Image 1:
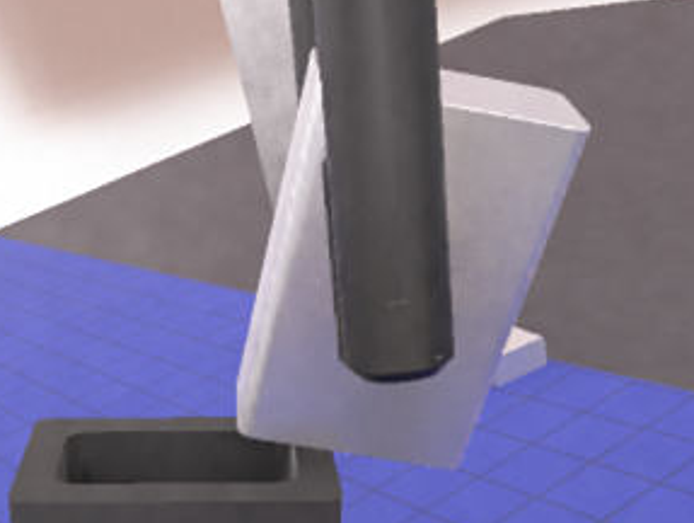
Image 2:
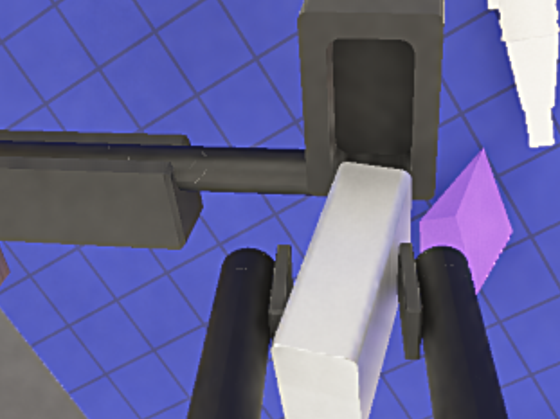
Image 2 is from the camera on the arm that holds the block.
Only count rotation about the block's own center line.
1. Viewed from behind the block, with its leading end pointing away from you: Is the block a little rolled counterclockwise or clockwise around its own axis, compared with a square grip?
Counterclockwise
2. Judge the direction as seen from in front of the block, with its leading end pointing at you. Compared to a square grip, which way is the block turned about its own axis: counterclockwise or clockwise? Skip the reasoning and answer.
Clockwise
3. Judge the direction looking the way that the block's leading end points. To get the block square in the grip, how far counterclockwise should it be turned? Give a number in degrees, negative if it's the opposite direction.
-2.5
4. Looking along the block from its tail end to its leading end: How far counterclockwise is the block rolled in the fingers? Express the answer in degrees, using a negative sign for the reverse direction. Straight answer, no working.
+2.5
